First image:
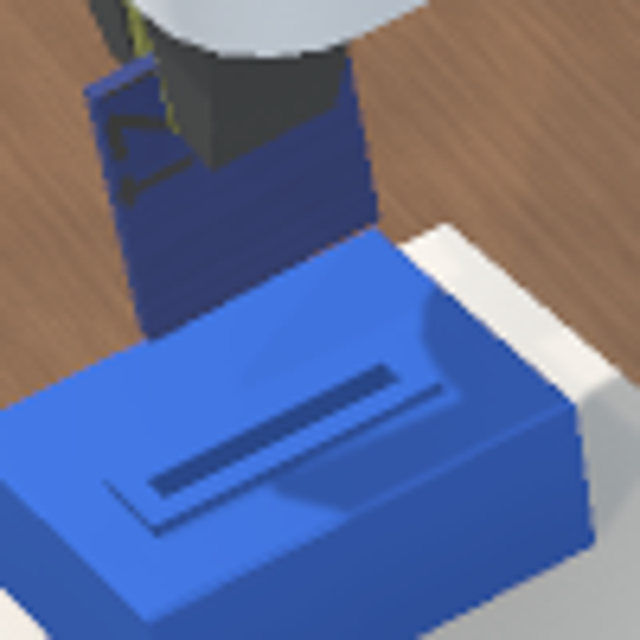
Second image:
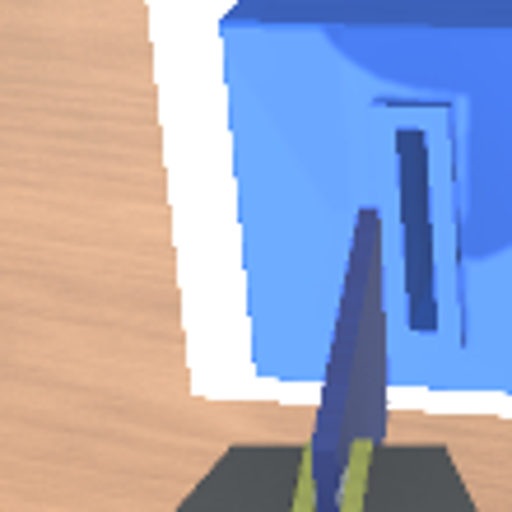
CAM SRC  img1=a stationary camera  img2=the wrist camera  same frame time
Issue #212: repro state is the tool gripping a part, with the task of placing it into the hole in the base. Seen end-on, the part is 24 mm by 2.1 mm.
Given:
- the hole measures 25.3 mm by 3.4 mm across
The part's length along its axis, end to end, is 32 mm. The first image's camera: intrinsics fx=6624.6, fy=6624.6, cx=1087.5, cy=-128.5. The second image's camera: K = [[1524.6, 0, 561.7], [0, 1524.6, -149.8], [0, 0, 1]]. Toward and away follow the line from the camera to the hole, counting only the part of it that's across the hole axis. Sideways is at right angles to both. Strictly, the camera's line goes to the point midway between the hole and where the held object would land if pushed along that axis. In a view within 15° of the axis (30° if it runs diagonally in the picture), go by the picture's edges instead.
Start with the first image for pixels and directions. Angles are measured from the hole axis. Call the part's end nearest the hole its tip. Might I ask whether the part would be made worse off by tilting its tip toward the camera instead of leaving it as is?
No
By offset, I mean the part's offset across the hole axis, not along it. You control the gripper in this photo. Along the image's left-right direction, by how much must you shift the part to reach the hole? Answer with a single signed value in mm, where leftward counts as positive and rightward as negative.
+1.1 mm
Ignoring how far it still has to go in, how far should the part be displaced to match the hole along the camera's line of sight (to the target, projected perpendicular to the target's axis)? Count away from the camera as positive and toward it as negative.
-0.9 mm
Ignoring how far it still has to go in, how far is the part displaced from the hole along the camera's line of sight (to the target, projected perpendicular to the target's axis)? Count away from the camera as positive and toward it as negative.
+0.9 mm
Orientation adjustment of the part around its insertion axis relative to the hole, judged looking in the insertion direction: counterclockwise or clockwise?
counterclockwise
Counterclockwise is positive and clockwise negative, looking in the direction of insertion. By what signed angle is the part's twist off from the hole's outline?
-2.2°
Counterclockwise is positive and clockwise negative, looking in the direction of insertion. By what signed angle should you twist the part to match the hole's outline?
+2.2°
